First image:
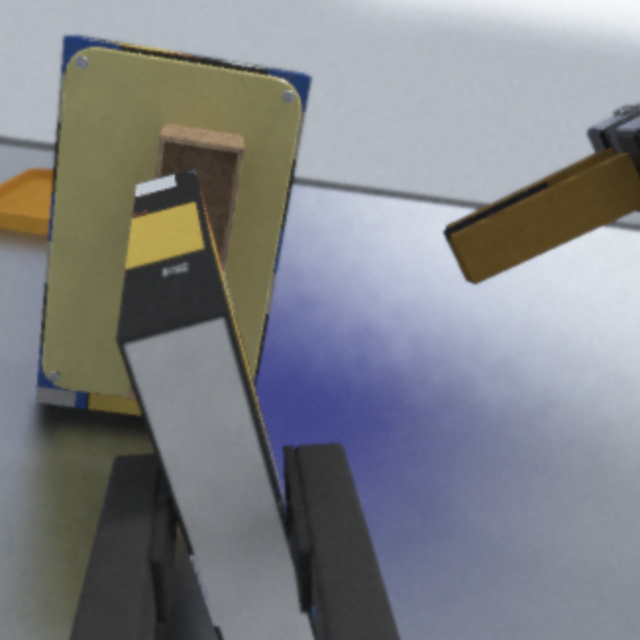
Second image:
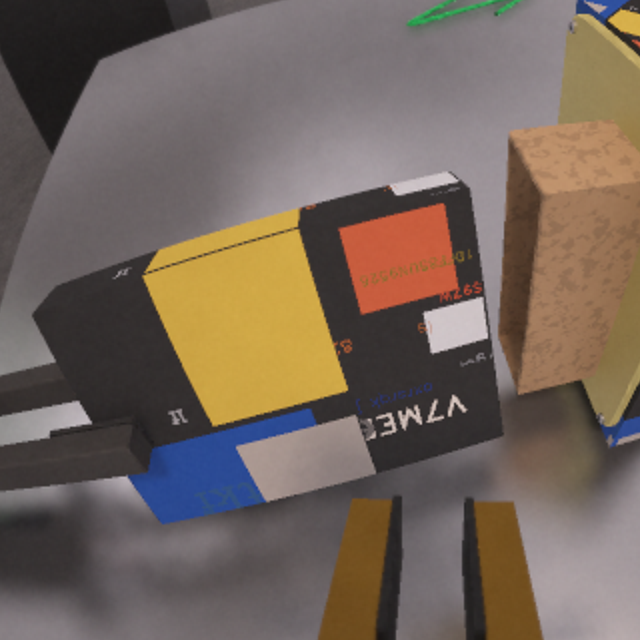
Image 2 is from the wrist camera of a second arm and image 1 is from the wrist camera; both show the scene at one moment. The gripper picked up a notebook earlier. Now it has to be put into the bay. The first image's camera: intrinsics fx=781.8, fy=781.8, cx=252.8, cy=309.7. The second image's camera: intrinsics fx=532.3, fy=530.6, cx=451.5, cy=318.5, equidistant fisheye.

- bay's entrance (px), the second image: (515,283)
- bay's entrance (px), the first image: (183,280)
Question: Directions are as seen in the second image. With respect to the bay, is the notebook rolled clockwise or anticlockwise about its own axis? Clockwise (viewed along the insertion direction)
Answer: anticlockwise
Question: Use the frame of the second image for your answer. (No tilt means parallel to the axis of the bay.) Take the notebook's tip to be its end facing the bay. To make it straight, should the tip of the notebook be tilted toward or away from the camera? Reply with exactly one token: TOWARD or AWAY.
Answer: TOWARD
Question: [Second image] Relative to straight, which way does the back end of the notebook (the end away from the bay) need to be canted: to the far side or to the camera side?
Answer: Far side
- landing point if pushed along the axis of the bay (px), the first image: (203,289)
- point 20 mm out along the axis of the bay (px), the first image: (180,300)
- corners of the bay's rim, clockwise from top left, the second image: (510,140), (541,195), (516,388), (498,336)
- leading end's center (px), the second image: (480,314)
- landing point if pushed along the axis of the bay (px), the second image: (521,306)
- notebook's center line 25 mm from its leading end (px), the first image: (206,332)
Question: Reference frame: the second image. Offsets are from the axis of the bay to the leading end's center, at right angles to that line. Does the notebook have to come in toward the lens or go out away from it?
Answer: out
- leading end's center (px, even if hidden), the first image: (202,302)
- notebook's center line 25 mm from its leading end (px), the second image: (397,337)
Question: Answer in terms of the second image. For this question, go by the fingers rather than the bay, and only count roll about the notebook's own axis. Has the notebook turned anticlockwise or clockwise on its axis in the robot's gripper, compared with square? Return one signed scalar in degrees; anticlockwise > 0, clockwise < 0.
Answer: +11
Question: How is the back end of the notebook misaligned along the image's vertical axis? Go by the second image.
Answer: Tilted down
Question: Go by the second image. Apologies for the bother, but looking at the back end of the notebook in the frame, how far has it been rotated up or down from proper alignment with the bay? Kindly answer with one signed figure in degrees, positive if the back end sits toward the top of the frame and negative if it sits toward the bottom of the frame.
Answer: -3°
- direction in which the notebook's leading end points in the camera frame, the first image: [-0.11, -0.35, 0.93]
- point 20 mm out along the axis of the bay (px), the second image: (449,296)
